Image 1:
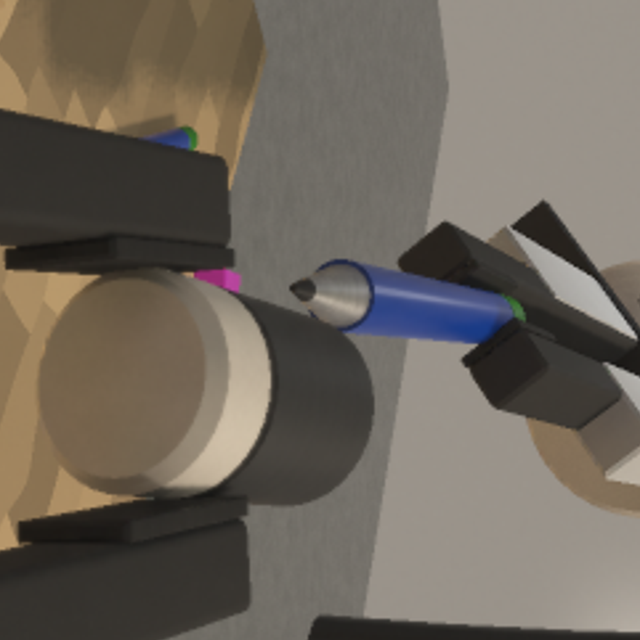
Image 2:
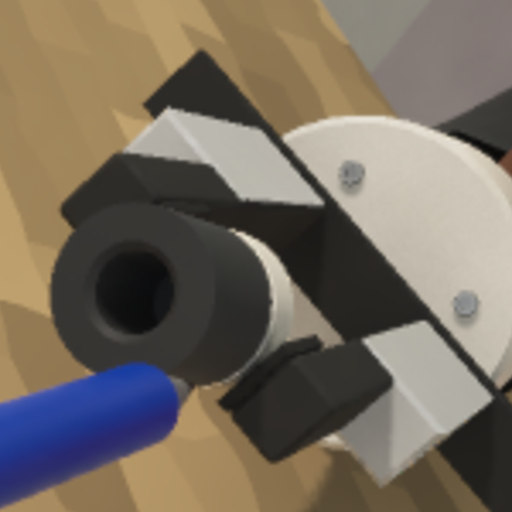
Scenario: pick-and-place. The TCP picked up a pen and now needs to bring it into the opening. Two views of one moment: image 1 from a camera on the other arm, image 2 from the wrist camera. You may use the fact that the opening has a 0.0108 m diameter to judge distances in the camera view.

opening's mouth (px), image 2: (130, 291)
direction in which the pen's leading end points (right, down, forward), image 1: [-0.30, -0.05, -0.95]

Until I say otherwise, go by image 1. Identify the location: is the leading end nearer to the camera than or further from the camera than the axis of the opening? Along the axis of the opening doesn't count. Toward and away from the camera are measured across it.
further

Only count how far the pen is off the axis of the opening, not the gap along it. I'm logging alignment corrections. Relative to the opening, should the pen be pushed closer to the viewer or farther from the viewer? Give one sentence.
It should be pushed closer to the viewer.

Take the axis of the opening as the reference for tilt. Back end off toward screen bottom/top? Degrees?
Toward screen top, 5°

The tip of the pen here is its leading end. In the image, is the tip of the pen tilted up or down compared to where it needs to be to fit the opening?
down
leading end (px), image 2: (190, 386)
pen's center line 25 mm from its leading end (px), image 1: (362, 299)
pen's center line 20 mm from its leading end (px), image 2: (127, 409)
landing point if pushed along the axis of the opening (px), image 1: (283, 285)
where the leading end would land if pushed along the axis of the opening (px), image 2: (197, 387)
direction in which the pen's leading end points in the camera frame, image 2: [0.43, -0.13, 0.90]
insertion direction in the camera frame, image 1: [-0.41, -0.17, -0.90]
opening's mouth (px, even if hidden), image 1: (287, 409)
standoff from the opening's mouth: 2 mm
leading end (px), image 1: (292, 288)

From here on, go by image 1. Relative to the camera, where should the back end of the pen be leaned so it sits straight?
Toward the camera

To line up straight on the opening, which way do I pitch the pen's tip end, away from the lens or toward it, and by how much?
Away from the lens, 8°
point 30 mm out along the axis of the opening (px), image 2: (26, 270)
